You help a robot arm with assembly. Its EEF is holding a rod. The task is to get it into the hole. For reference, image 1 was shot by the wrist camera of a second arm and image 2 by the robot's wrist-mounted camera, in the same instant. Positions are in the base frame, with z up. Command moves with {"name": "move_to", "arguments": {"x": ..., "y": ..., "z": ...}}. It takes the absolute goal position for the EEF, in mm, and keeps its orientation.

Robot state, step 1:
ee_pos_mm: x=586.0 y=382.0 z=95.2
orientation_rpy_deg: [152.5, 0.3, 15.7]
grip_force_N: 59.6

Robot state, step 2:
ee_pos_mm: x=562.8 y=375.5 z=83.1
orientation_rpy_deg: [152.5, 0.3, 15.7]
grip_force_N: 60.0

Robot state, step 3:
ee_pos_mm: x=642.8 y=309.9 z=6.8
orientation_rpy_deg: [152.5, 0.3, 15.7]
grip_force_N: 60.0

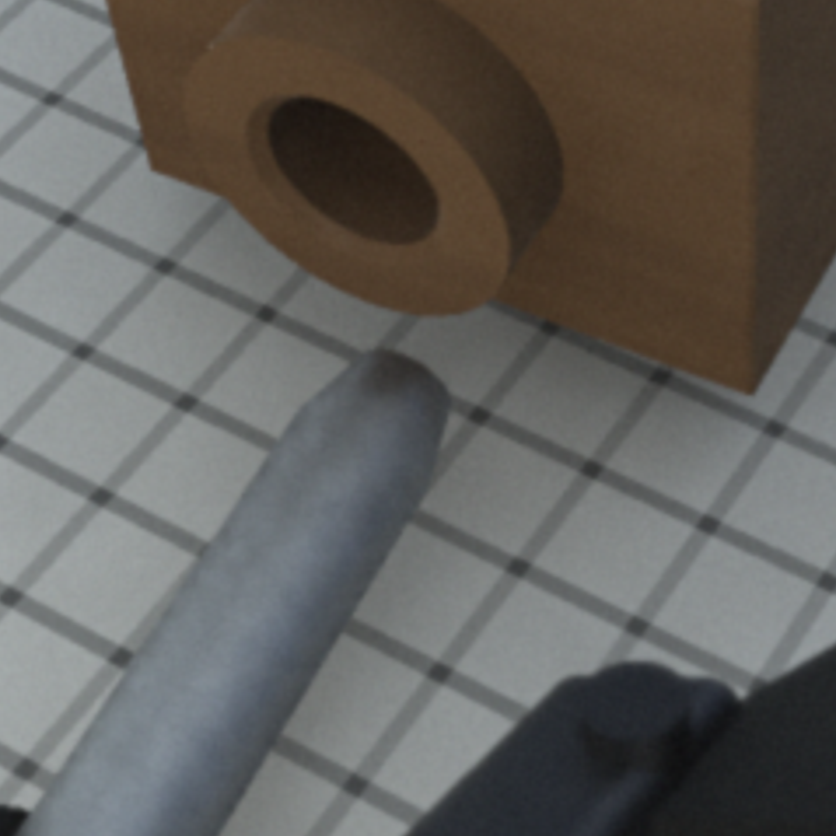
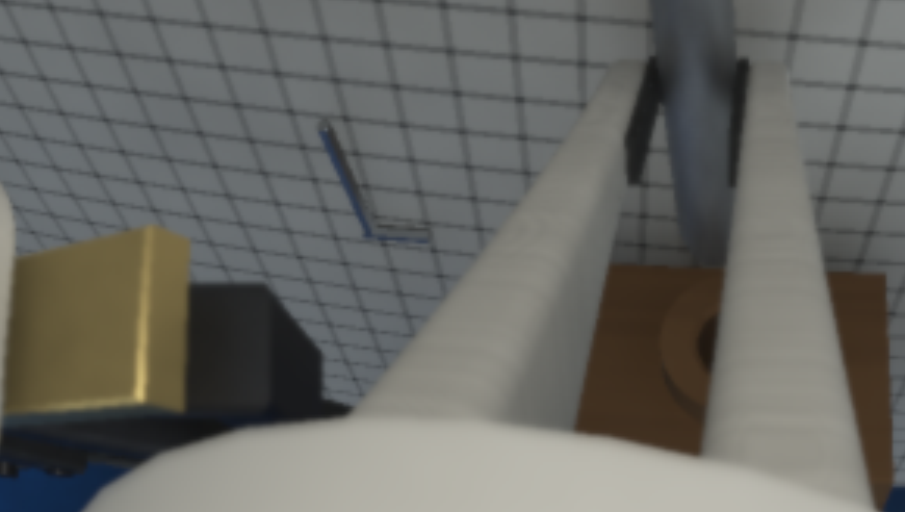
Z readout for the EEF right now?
6.8 mm
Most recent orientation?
[152.5, 0.3, 15.7]
